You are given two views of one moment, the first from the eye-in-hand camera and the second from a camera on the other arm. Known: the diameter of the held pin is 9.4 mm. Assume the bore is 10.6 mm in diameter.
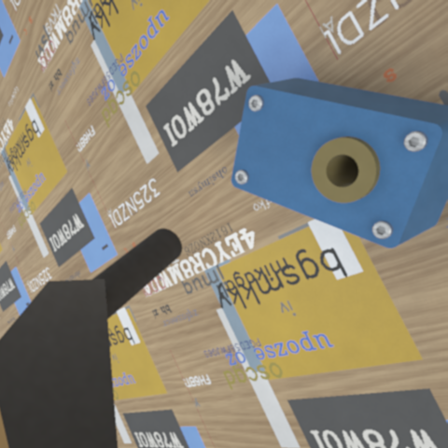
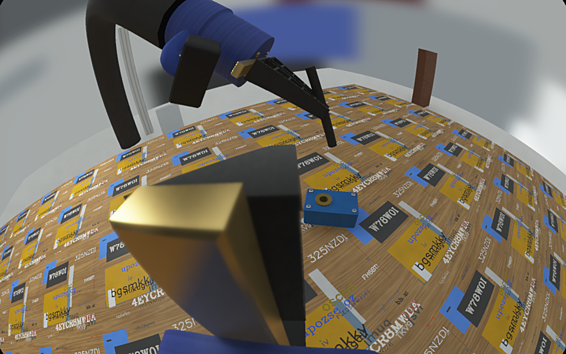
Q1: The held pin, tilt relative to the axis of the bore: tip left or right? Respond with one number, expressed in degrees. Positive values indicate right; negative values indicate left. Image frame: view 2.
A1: +17
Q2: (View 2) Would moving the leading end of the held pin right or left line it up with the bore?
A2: Left
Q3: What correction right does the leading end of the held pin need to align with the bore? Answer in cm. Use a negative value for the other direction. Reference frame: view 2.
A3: -0.47
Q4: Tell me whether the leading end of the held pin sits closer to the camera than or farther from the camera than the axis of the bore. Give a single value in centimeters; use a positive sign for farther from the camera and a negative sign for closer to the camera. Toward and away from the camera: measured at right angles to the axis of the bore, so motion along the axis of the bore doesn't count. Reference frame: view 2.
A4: +0.69
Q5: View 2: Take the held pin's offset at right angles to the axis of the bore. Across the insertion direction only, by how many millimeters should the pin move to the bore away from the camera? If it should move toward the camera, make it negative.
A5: -6.9 mm
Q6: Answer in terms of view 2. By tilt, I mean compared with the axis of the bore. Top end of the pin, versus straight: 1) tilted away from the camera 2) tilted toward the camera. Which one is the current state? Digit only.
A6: 1
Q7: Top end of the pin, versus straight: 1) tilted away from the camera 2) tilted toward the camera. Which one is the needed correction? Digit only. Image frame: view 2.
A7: 2
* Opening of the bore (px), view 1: (342, 171)
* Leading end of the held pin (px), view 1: (166, 244)
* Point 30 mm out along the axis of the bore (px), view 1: (283, 191)
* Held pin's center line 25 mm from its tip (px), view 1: (112, 288)
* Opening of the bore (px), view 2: (323, 199)
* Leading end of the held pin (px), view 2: (332, 145)
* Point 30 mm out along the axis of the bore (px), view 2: (325, 180)
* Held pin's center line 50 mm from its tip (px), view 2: (320, 99)
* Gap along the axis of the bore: 7.14 cm
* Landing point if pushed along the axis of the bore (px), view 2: (327, 195)
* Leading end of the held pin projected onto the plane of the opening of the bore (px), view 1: (322, 186)
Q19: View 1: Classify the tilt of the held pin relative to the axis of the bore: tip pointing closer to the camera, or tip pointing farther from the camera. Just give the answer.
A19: Farther
